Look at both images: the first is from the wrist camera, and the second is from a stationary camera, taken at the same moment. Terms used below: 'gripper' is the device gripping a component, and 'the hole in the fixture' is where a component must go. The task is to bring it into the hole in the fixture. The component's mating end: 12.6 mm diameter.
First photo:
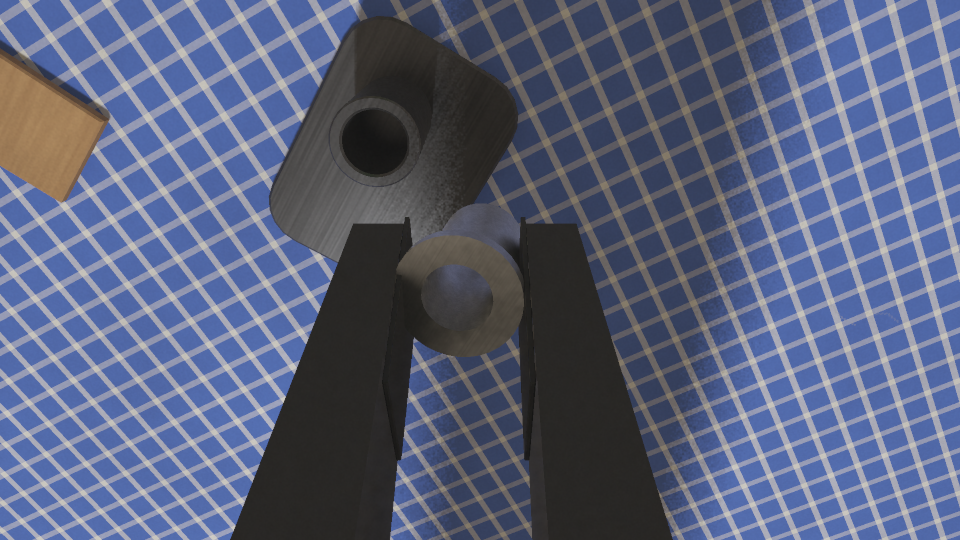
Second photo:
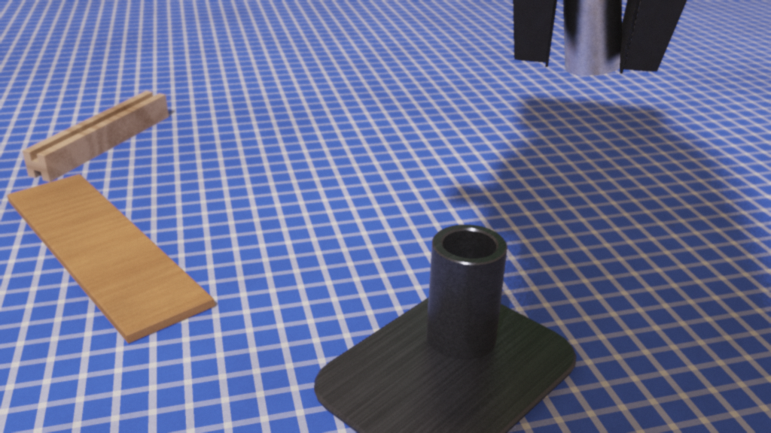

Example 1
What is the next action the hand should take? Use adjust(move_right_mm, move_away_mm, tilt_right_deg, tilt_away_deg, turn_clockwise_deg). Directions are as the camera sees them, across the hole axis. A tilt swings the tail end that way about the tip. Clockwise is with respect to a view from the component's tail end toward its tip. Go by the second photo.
adjust(-24.9, 3.1, 10, 0, 0)
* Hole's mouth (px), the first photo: (374,143)
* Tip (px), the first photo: (483,242)
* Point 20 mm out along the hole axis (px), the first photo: (358,166)
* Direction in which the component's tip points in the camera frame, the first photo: [0.17, -0.38, 0.91]
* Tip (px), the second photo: (593,66)
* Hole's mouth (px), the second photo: (469,242)
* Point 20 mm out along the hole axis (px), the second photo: (475,178)
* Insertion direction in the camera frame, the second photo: [-0.02, 0.86, 0.50]
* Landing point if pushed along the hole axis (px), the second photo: (560,260)
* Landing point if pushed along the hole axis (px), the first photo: (484,156)
